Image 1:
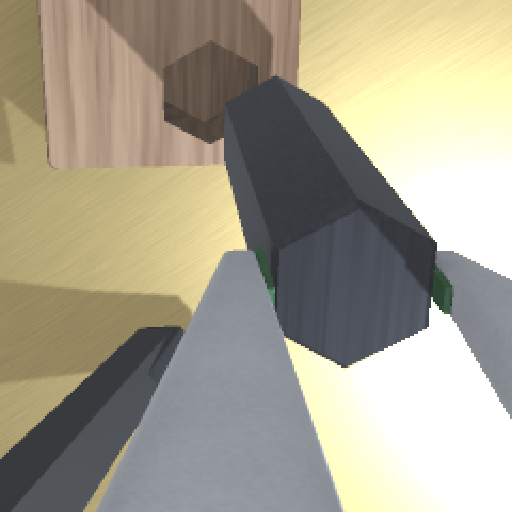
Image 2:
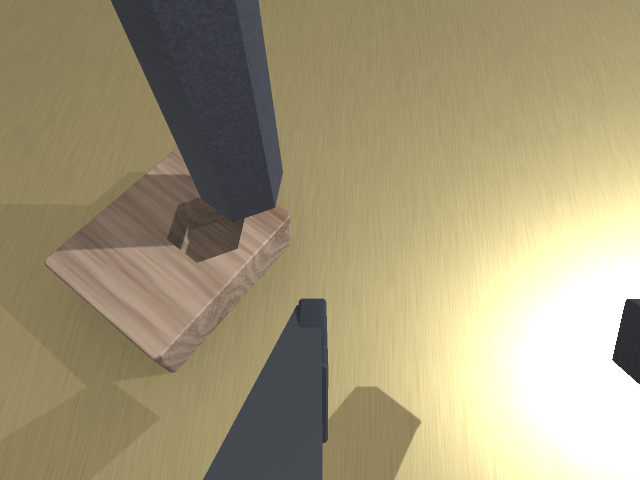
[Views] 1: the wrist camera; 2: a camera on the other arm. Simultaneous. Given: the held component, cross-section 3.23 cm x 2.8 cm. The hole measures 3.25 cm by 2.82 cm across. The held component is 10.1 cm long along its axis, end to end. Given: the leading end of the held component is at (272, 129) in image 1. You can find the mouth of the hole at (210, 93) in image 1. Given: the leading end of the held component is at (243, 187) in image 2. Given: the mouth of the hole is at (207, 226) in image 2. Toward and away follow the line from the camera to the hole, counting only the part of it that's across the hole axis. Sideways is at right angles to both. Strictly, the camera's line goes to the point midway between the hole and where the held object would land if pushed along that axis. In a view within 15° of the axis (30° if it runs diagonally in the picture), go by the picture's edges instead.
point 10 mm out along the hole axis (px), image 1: (213, 103)
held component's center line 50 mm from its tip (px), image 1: (302, 188)
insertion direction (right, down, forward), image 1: [-0.02, -0.35, 0.94]
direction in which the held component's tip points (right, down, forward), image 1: [0.00, -0.30, 0.95]
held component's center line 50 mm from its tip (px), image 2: (214, 86)
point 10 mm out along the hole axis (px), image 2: (202, 213)
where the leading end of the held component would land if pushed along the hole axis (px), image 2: (247, 207)
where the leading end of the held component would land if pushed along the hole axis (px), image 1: (265, 114)
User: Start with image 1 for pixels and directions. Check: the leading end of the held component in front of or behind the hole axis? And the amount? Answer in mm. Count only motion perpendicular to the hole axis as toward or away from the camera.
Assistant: behind, 12 mm
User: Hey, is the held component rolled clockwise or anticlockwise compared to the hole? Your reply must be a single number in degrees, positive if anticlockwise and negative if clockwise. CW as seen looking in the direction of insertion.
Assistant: -1
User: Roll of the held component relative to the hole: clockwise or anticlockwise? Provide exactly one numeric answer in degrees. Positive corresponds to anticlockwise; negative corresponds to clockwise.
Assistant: -1
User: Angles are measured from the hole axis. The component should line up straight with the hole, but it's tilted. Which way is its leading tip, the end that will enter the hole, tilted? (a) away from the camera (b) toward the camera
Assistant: a
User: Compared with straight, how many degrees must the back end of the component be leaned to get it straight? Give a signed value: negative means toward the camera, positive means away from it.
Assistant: +3°
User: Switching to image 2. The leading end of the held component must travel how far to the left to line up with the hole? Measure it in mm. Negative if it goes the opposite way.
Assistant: 18
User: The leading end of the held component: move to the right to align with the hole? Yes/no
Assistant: no
